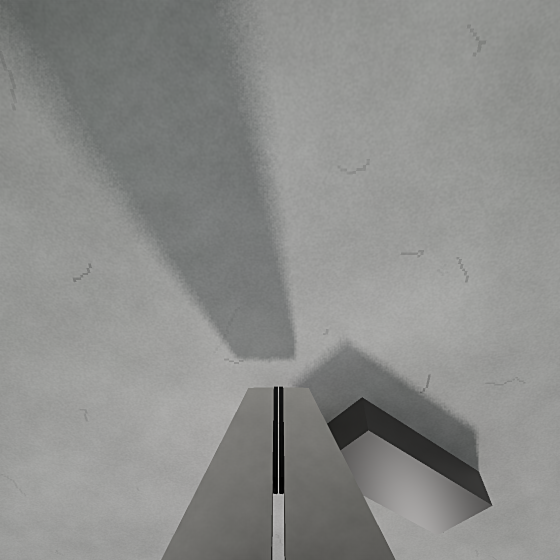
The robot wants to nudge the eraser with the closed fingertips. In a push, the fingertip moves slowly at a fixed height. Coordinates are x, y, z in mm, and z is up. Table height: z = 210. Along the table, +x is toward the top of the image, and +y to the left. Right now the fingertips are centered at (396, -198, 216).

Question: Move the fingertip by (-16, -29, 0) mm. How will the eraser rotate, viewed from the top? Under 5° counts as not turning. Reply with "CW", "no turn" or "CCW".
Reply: CW

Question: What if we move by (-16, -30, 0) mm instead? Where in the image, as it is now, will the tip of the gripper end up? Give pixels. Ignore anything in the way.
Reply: (377, 431)

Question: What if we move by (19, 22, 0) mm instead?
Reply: (195, 343)

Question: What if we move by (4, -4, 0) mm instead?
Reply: (292, 385)
